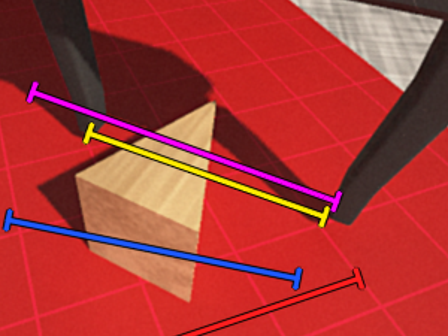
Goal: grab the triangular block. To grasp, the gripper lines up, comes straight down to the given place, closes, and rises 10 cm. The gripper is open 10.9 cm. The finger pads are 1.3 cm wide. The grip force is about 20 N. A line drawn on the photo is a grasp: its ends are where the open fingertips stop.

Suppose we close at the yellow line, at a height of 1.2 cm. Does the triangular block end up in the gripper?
Yes.
